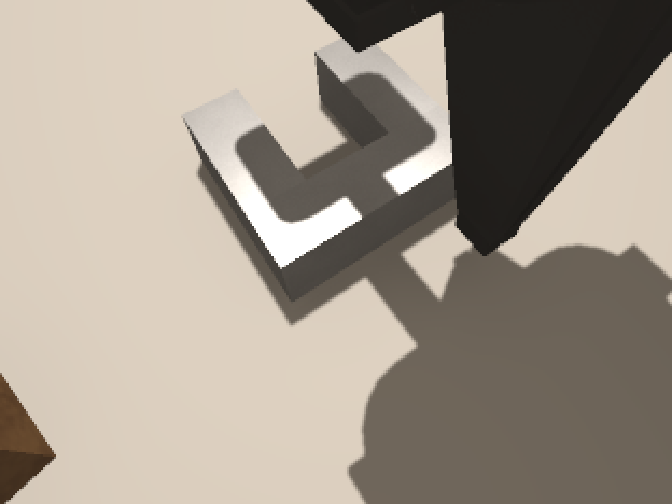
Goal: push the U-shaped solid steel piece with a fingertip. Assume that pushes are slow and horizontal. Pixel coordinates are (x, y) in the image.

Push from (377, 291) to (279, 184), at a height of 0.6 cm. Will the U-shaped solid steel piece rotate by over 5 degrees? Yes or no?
Yes
